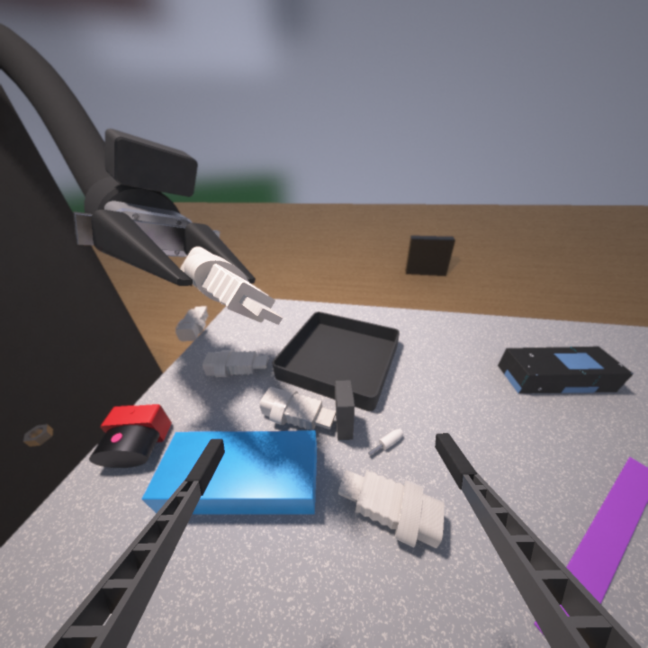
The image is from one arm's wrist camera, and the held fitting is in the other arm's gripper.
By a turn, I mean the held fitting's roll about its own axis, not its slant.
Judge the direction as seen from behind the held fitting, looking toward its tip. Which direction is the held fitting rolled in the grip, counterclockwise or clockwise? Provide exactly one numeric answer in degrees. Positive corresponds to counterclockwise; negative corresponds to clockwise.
27
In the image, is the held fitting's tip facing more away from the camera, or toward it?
toward
